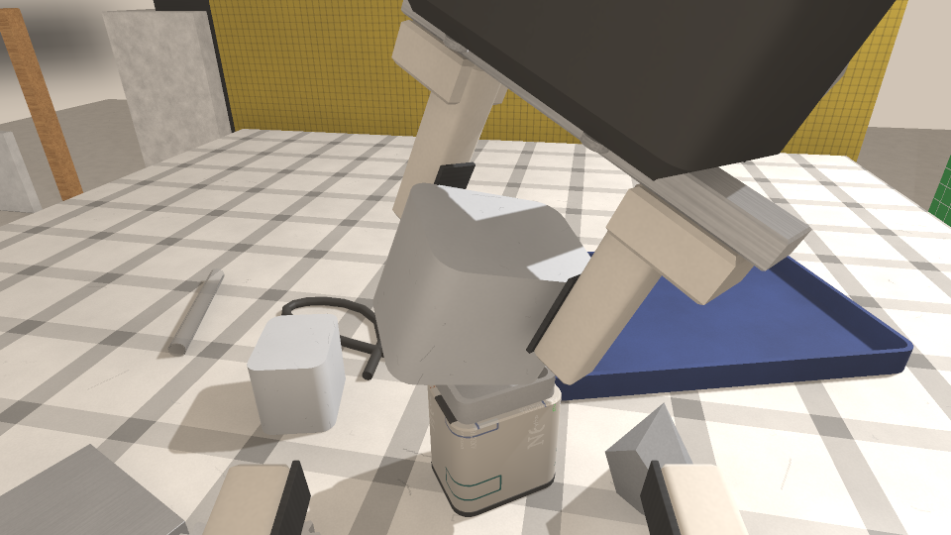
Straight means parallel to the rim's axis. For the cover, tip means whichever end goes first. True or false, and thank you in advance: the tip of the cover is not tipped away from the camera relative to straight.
False
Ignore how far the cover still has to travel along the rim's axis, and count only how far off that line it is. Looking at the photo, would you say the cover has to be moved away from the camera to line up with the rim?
Yes
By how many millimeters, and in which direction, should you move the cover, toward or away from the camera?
37.7 mm away from the camera
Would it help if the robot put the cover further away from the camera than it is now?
Yes
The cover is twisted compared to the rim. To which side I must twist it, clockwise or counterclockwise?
Counterclockwise
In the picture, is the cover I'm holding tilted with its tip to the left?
Yes
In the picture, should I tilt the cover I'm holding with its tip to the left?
No
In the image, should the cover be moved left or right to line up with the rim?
Right
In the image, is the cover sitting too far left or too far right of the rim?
Left
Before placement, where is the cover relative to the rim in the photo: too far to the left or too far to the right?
It's too far to the left.
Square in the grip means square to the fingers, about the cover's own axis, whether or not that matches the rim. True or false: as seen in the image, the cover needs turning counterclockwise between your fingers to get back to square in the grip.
True
